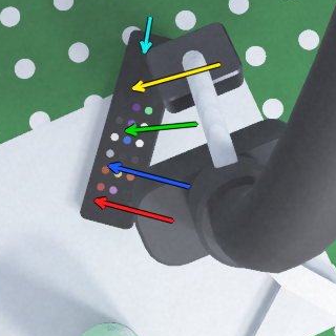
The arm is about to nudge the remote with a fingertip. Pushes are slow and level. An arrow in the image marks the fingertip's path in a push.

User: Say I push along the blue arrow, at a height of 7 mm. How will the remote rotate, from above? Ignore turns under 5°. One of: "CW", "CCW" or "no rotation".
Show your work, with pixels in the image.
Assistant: The push goes from (188, 186) to (110, 166).
In the image, it goes mostly left.
The center of mass is at (131, 129).
The push's line passes below the center of mass.
Pushing left, below the center of mass, turns it clockwise.
Answer: CW
